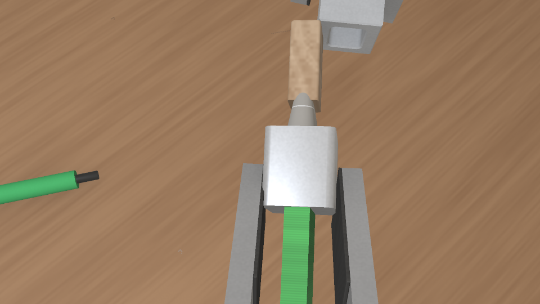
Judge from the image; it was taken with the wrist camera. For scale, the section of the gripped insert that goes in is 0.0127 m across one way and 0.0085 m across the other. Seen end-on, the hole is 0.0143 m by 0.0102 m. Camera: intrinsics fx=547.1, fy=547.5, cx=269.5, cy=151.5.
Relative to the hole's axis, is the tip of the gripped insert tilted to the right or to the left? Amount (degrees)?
left, 3.6°
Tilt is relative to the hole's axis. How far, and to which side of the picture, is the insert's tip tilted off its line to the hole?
3.6° to the left
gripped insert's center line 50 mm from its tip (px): [301, 200]
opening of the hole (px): [346, 38]
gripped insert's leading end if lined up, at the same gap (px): [346, 40]
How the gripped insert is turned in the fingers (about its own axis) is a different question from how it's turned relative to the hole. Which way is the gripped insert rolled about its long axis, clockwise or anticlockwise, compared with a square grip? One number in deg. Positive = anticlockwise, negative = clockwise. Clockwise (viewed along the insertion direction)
7.3
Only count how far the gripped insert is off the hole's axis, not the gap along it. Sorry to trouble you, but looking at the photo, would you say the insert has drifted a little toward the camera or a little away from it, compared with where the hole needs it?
toward
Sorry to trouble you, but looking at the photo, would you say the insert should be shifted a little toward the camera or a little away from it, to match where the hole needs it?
away
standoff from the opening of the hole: 0.7 mm
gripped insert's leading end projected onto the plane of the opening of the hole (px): [307, 26]
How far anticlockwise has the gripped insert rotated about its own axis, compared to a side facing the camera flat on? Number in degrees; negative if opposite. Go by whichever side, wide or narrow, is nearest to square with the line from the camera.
5.4
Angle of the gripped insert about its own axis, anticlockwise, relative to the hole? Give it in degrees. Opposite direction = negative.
7.3
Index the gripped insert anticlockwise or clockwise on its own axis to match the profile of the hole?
clockwise
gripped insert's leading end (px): [307, 28]
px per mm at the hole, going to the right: 3.3
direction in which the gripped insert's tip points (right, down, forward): [0.05, -0.98, 0.19]
